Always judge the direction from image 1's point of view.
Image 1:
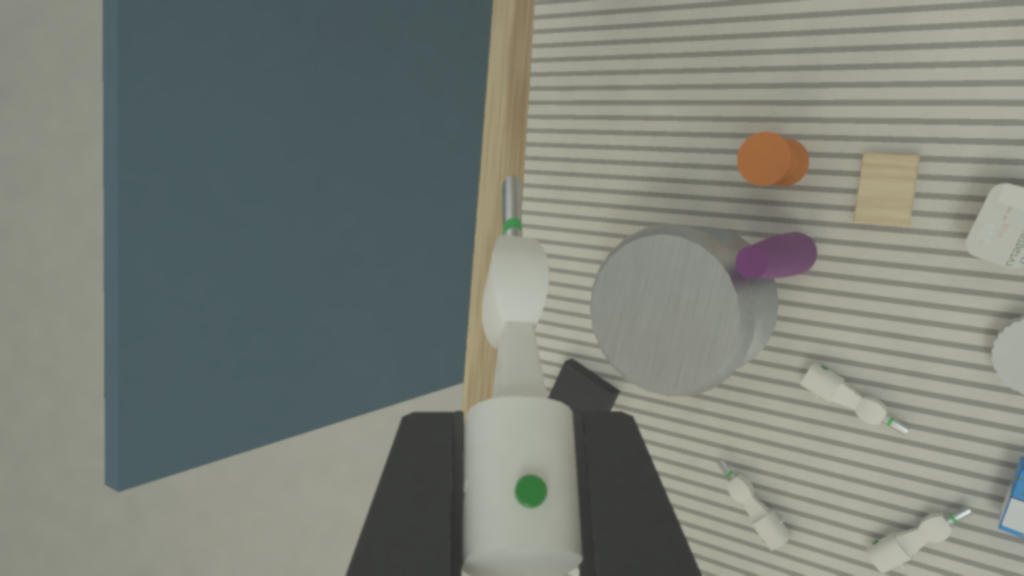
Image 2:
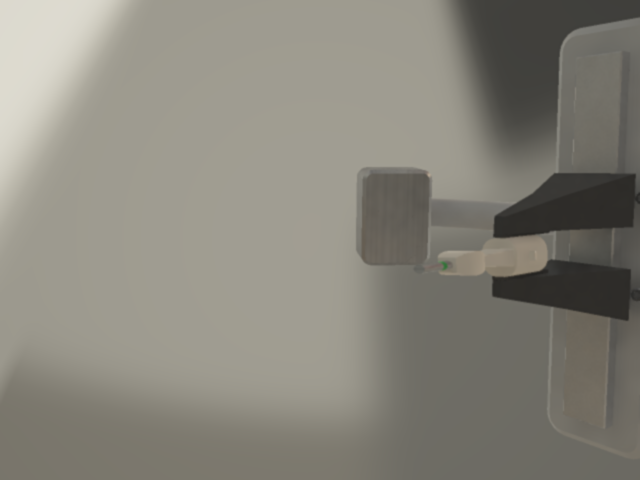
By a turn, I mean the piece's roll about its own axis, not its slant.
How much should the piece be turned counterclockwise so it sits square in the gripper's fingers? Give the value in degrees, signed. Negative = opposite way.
+6
